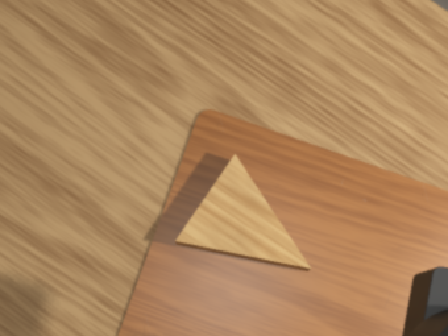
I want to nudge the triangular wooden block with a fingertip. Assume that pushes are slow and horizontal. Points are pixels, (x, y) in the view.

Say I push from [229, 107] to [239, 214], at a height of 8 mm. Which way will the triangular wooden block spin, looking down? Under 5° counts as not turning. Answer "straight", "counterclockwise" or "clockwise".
straight
